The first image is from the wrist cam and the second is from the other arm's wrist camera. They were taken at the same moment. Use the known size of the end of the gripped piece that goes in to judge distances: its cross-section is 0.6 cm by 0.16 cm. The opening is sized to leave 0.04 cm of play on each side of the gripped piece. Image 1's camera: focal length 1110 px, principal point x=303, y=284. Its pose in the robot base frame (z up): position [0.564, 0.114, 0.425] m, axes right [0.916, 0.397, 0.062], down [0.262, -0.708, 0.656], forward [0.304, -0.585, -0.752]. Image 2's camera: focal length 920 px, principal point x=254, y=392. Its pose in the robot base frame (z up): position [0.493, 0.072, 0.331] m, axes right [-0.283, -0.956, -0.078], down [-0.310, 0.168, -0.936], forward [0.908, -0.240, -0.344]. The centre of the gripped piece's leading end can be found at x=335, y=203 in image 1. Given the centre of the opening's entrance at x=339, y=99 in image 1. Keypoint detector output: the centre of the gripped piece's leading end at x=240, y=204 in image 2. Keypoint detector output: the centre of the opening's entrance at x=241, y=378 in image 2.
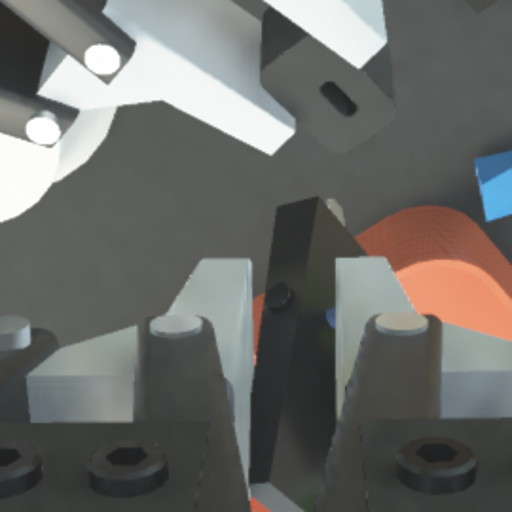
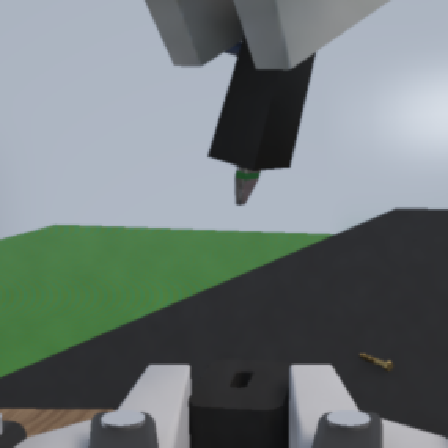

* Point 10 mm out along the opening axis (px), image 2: x=240, y=308
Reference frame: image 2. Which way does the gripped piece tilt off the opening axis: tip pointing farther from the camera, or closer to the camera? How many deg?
0 degrees
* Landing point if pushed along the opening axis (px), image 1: x=331, y=94
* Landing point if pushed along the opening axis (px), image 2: x=241, y=382
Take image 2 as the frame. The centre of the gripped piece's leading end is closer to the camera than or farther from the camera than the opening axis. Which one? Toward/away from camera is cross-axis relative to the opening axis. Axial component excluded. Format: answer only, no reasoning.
Closer
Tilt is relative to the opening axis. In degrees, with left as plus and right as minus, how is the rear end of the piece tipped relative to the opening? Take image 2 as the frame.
-15°
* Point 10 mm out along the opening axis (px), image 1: x=341, y=141
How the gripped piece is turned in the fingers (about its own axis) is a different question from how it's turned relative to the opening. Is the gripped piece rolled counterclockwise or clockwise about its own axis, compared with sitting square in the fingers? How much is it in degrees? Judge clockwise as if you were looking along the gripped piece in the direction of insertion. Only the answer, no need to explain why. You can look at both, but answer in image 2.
30 degrees counterclockwise
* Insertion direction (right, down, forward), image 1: [0.00, -0.69, 0.72]
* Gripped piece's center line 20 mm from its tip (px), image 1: x=310, y=337
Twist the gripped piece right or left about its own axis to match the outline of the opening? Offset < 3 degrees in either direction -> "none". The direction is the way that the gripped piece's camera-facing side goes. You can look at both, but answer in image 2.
Right
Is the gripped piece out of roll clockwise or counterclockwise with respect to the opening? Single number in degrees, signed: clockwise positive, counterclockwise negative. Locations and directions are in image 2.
11
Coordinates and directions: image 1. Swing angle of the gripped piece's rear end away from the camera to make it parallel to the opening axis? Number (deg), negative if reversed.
-11
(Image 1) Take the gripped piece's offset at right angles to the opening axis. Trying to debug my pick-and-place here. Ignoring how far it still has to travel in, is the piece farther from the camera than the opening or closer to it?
Closer
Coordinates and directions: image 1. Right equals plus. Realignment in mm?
1.1 mm
